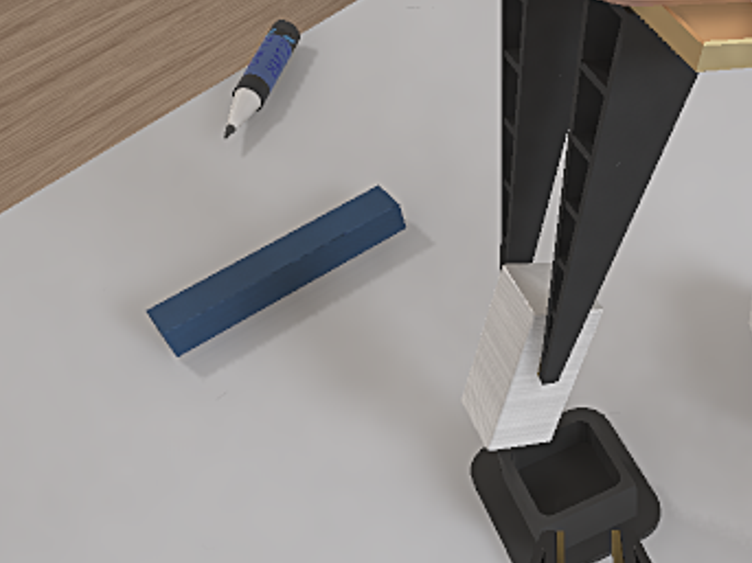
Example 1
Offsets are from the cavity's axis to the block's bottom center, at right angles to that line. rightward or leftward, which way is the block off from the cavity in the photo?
leftward

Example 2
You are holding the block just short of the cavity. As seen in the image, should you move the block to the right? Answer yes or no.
Yes

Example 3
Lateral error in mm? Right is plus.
-17 mm

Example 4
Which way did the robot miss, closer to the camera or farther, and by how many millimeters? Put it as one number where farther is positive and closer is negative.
+15 mm

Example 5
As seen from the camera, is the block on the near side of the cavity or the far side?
far

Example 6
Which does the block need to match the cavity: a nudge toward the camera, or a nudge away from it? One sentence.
It needs a nudge toward the camera.

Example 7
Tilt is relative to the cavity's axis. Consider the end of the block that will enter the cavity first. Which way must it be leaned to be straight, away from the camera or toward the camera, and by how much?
Away from the camera, 8°

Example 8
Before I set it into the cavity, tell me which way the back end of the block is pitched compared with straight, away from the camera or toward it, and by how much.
Away from the camera by 8°

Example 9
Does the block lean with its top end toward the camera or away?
away

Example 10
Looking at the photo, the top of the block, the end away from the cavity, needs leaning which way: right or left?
left
